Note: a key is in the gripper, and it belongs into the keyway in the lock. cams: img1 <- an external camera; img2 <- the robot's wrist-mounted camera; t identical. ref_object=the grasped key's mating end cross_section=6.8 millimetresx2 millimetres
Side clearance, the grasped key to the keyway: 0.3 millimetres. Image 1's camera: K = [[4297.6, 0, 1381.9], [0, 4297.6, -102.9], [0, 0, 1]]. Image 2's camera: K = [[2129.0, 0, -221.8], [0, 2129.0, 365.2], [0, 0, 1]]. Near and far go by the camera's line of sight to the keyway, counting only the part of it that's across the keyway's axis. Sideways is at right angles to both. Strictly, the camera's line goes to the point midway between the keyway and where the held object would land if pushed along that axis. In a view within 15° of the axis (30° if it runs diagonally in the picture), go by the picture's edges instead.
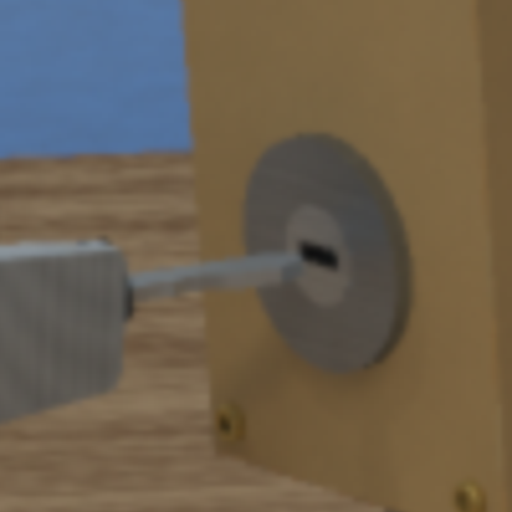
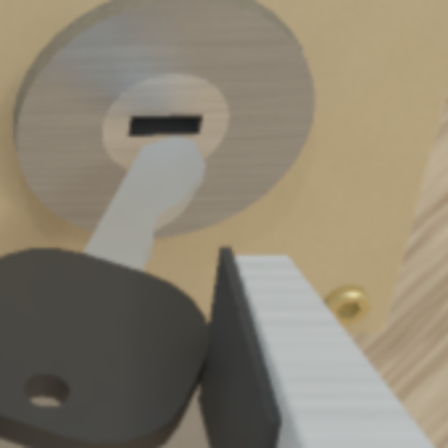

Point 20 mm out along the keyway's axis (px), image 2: [203, 254]
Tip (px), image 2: [183, 146]
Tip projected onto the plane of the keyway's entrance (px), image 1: [324, 257]

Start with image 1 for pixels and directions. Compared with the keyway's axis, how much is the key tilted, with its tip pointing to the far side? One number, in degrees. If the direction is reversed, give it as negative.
-27.6

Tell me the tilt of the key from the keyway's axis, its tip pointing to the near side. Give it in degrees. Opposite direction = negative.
27.6
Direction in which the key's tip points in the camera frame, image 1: [0.92, -0.12, 0.37]
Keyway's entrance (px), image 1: [318, 255]

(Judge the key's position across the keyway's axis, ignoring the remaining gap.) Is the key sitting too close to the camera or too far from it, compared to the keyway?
Too close

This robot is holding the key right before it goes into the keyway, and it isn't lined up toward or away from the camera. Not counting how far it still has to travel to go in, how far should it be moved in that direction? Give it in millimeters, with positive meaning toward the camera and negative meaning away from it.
-1.1 mm
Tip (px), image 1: [302, 264]

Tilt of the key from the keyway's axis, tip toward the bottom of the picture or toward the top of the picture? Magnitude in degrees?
8.1° down

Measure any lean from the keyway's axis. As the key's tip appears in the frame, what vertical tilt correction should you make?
Tip tilted up
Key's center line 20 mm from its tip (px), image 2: [116, 269]
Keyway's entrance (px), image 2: [165, 125]
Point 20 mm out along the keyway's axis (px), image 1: [184, 295]
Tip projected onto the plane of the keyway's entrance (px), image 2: [177, 125]

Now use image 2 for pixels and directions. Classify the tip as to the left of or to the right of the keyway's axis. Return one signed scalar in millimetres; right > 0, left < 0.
1.1

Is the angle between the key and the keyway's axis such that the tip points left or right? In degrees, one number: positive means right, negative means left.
27.4

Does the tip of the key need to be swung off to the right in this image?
No.
